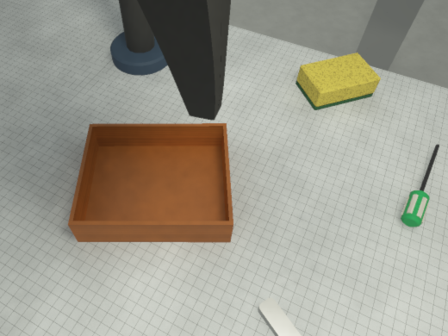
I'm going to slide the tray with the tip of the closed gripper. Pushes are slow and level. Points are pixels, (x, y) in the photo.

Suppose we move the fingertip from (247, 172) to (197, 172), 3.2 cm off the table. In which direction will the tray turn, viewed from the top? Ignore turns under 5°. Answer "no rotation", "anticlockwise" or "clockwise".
no rotation
